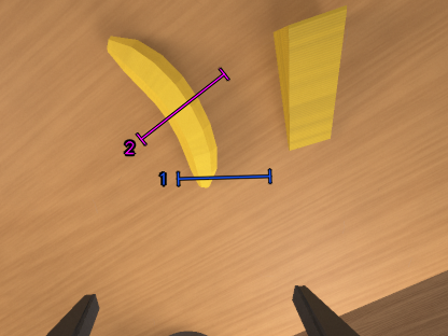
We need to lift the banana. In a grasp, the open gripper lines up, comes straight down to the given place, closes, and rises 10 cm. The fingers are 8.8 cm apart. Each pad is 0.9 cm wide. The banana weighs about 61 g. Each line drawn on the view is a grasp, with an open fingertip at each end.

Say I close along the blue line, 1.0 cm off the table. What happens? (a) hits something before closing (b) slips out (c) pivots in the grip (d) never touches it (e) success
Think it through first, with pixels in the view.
Open fingertips: (178, 178) and (270, 176)
Way in: clear.
The fingers overlap it by 0.9 cm from their tips.
They meet a corner or a slope.
That's too steep for friction to hold.
Answer: b
